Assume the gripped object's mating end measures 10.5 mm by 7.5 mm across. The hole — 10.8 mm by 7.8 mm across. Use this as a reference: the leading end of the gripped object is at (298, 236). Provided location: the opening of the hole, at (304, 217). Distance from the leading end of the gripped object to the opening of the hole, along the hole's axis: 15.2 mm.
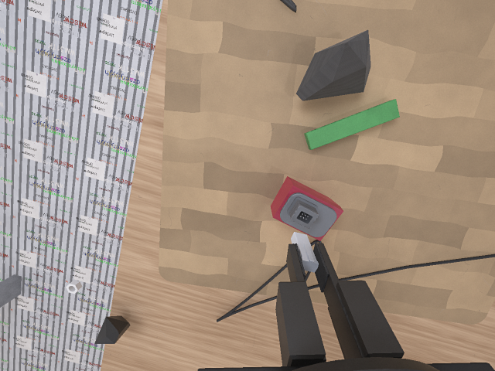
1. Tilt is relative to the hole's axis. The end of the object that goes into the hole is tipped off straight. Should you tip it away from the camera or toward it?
away
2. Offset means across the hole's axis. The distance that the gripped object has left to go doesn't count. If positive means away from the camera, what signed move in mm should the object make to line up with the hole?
-6 mm
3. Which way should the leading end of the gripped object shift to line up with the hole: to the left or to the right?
right
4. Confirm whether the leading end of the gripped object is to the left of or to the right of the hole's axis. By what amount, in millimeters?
8 mm left
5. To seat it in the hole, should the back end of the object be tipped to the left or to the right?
left
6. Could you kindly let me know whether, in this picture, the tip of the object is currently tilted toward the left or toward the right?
The tip is tilted toward the left.
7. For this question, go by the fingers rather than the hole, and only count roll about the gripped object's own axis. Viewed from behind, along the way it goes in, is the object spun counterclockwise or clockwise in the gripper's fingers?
clockwise
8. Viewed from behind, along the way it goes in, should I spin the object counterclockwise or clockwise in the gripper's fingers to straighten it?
counterclockwise
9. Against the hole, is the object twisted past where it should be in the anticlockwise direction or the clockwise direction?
anticlockwise
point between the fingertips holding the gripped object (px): (304, 252)
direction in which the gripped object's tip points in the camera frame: [0.00, -0.46, 0.89]
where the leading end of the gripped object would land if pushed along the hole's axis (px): (296, 226)
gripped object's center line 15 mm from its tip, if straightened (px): (301, 249)
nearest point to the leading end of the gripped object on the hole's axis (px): (308, 227)
